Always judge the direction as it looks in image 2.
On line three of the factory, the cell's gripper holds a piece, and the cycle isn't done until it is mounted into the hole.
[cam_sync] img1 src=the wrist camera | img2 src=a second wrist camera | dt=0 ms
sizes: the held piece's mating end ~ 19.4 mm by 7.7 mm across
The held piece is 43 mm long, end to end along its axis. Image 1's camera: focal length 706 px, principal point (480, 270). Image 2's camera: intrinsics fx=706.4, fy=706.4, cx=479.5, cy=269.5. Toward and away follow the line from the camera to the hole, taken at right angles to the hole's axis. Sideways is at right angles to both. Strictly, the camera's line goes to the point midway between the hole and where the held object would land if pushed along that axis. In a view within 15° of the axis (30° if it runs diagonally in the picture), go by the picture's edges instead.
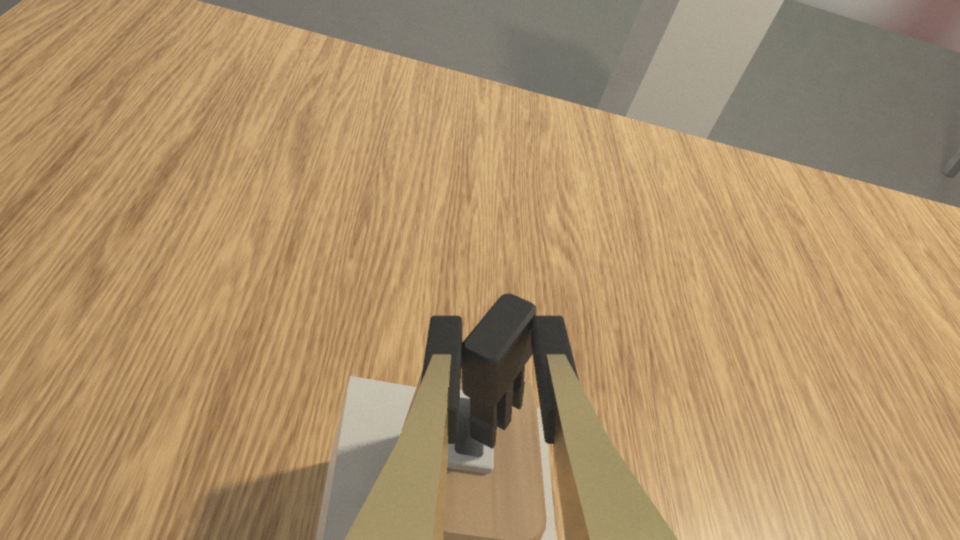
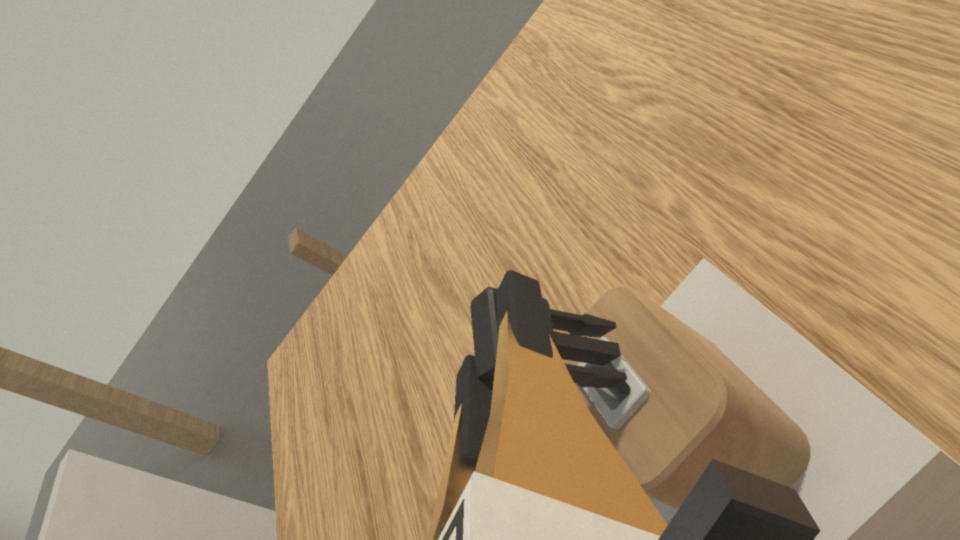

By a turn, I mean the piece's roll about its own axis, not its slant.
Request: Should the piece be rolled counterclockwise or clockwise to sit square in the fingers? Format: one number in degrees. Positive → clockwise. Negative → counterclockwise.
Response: -32
